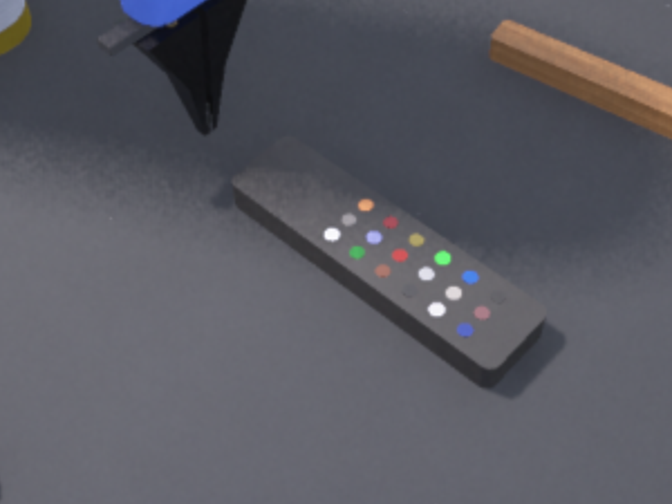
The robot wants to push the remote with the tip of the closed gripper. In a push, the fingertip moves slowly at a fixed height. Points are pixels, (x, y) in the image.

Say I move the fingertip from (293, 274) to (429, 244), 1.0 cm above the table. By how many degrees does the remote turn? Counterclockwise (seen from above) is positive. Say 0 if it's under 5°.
0
